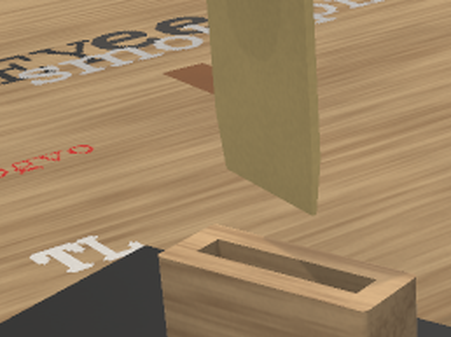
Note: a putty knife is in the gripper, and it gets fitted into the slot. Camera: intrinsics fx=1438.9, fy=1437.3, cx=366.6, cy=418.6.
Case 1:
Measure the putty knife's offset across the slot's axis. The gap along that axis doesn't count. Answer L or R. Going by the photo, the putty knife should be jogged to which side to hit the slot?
R
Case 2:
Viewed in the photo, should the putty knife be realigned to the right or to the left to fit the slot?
Right
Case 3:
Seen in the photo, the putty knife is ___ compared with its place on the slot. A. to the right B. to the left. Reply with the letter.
B
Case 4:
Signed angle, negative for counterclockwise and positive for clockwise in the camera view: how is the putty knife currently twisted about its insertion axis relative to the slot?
21°
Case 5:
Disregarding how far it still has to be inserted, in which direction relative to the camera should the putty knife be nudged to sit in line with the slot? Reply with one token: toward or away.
away
